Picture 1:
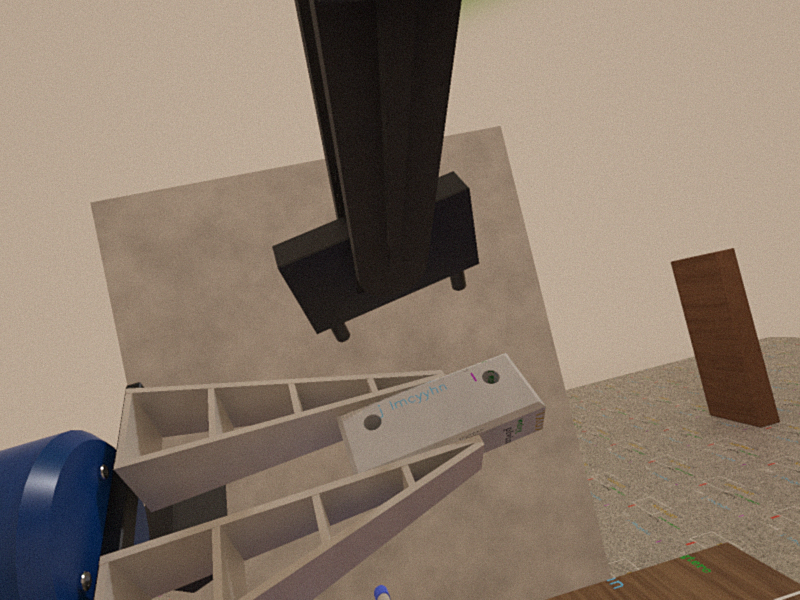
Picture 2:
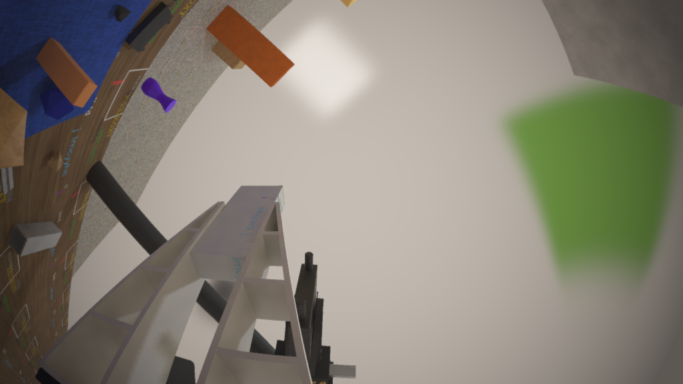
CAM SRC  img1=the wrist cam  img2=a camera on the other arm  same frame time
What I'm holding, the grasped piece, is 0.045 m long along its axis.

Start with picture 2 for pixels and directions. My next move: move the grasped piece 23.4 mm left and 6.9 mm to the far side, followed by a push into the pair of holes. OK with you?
No. Tilt the grasped piece's tail end 6 degrees right and 6 degrees to the far side, pivoting on its leading end. Then make that move, and push it straight in.
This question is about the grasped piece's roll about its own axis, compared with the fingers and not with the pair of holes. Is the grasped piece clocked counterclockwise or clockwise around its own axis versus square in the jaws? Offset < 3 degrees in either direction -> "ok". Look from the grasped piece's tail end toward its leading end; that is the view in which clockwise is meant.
ok
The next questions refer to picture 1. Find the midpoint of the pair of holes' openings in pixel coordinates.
(433, 399)
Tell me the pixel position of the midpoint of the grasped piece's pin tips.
(402, 311)
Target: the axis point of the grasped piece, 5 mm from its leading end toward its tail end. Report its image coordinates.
(399, 302)
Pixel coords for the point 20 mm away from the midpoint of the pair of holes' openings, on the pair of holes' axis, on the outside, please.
(428, 363)
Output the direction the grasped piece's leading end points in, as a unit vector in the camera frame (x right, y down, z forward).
[0.22, 0.65, 0.73]
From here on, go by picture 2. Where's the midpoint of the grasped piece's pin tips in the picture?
(305, 274)
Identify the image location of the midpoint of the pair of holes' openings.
(256, 239)
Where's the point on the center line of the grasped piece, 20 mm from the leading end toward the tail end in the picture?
(304, 300)
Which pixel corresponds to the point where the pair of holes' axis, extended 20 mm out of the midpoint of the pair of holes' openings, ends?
(262, 267)
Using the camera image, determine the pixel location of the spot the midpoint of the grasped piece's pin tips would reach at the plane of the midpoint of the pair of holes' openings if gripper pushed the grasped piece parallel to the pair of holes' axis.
(301, 240)
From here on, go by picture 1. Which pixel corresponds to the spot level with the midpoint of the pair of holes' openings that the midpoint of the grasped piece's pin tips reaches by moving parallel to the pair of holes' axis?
(409, 353)
